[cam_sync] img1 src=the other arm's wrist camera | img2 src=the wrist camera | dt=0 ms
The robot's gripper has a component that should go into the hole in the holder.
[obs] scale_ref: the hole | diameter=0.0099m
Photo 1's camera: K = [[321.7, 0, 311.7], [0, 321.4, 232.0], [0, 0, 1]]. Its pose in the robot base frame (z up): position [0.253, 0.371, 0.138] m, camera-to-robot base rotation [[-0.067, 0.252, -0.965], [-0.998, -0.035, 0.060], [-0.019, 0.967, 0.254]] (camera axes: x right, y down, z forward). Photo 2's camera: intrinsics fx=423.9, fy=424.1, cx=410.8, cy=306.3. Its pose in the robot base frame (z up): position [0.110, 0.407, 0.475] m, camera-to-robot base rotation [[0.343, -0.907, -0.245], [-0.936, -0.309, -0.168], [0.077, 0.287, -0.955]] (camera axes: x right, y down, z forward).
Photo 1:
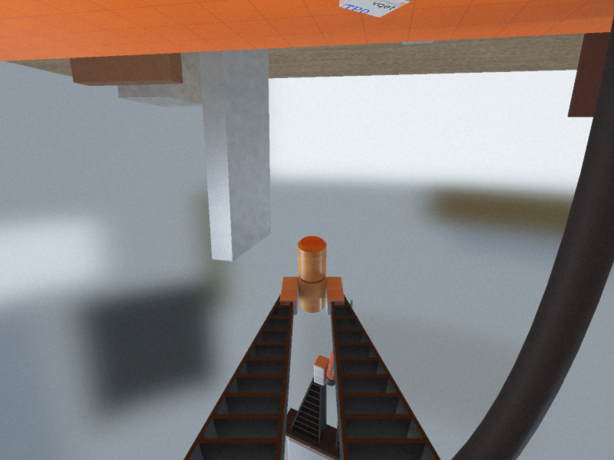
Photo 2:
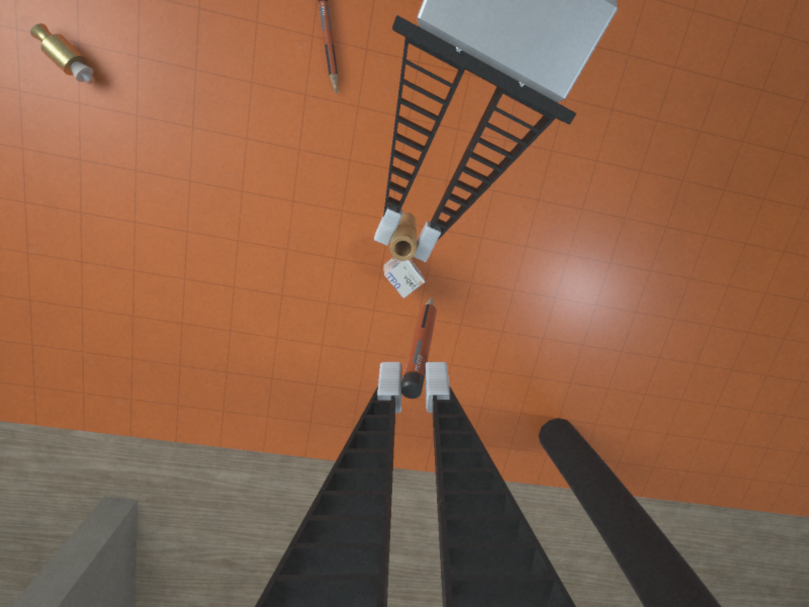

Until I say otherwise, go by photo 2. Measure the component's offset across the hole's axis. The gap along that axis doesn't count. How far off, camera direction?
26 mm too far from the camera.
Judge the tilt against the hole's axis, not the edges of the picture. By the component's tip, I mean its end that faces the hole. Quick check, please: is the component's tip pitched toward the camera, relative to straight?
No
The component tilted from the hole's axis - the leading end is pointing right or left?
Right
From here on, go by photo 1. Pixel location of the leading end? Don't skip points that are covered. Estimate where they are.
(351, 300)
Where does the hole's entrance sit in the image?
(312, 304)
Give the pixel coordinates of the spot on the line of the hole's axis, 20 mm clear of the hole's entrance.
(312, 327)
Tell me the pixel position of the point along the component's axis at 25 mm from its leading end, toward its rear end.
(344, 327)
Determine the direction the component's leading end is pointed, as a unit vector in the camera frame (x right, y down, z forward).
[0.14, -0.86, -0.50]
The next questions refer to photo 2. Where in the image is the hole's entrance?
(403, 249)
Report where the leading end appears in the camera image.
(431, 297)
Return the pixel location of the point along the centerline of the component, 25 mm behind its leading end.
(427, 318)
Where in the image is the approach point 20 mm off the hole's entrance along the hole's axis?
(401, 264)
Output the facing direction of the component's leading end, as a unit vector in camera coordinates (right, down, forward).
[0.14, -0.47, 0.87]
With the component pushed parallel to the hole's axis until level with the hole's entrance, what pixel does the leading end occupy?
(431, 288)
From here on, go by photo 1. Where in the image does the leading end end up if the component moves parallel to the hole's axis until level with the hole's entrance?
(353, 286)
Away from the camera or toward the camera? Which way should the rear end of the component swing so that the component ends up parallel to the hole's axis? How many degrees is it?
1° away
